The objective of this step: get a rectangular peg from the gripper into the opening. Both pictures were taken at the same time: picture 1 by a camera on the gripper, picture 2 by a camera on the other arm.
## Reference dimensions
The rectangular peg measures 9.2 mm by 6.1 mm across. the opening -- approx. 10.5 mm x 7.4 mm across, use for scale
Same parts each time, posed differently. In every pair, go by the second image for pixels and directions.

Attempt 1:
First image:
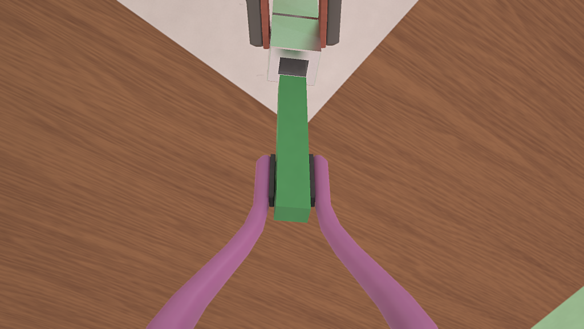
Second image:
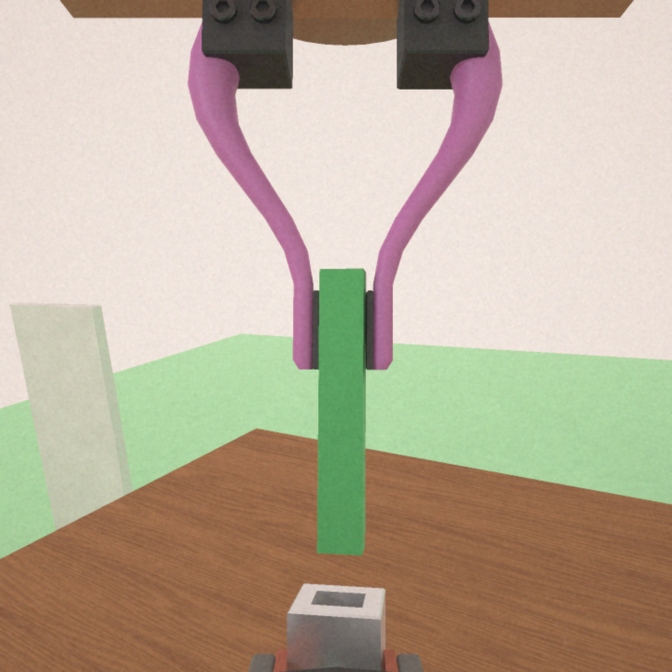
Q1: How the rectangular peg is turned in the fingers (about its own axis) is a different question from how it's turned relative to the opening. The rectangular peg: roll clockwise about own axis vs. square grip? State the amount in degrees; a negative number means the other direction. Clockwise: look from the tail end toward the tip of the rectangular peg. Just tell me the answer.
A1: 7.4
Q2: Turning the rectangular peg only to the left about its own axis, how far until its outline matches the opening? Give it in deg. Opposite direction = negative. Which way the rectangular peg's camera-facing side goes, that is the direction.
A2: 0.0
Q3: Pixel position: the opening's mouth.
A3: (338, 598)
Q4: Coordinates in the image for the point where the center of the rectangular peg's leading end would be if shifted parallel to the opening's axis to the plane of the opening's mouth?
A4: (341, 599)

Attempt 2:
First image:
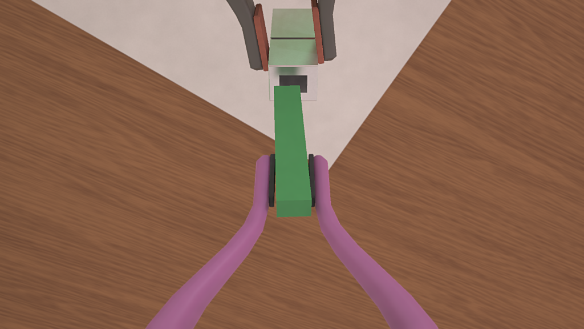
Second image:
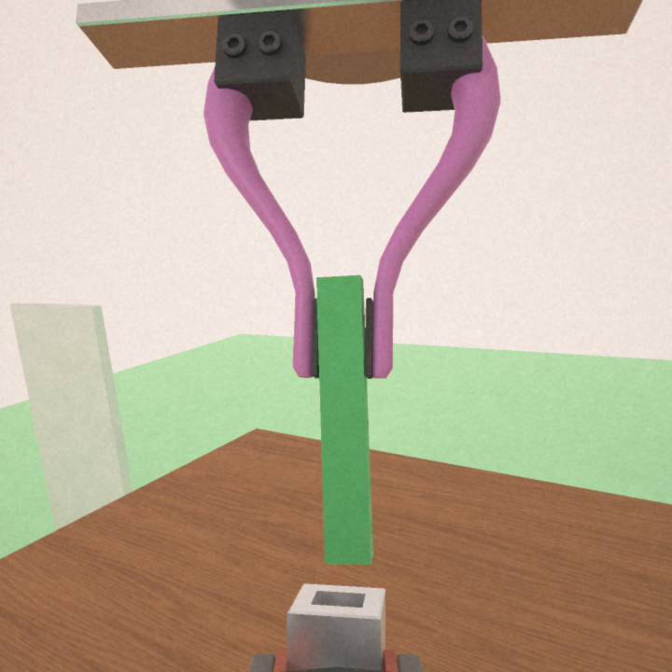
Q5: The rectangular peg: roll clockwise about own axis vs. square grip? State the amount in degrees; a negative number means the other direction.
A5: 0.0
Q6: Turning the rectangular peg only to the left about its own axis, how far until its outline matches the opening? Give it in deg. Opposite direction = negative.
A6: 0.0
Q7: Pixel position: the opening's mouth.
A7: (338, 598)
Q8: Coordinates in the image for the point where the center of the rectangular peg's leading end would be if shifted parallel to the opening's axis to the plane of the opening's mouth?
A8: (349, 602)

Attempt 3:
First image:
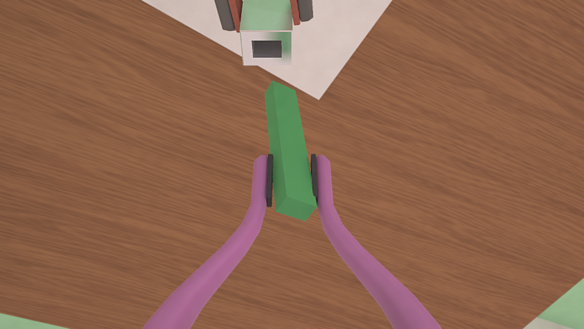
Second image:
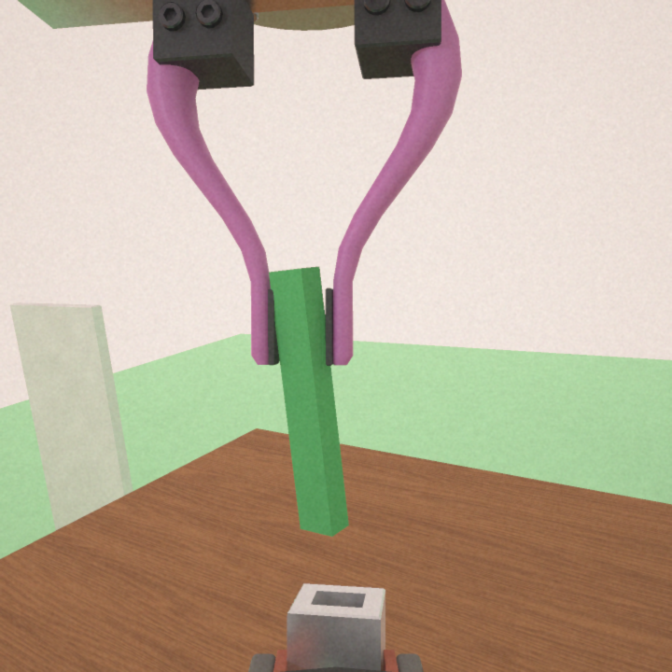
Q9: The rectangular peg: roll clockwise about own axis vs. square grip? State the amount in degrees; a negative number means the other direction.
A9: 29.6
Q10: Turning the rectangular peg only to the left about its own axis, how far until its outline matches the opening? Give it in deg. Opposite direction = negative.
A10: -30.0
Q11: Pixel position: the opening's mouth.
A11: (338, 598)
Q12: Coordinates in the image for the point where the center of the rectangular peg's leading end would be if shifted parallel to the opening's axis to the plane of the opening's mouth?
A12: (324, 580)

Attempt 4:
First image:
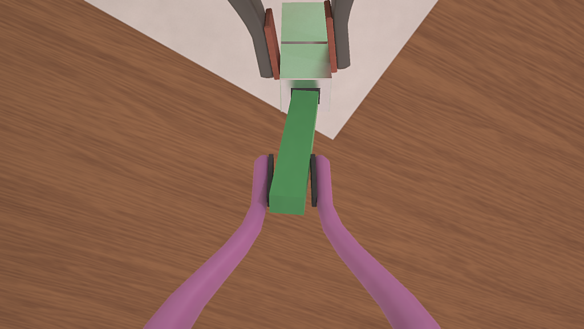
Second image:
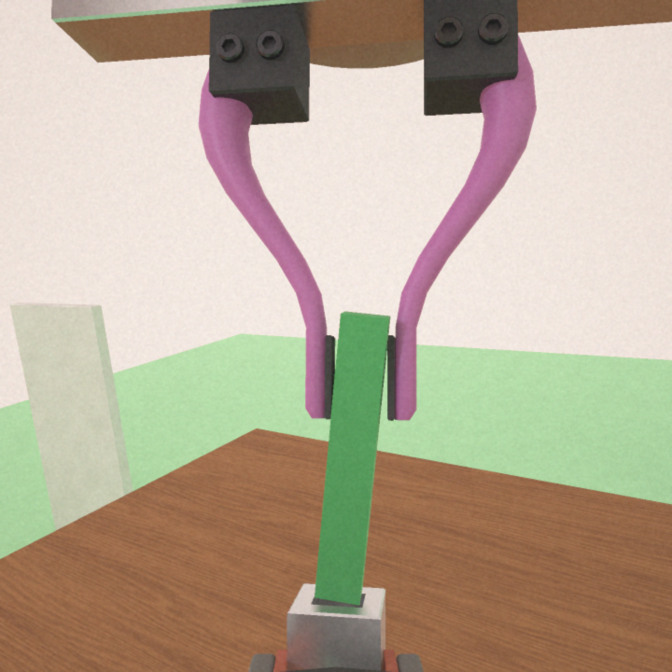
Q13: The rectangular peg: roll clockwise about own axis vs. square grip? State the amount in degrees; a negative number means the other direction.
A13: 0.5
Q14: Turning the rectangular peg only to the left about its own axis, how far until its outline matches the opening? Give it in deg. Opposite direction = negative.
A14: 0.0
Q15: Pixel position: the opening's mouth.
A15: (338, 598)
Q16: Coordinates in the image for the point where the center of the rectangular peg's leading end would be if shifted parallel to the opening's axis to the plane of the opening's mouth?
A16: (338, 598)
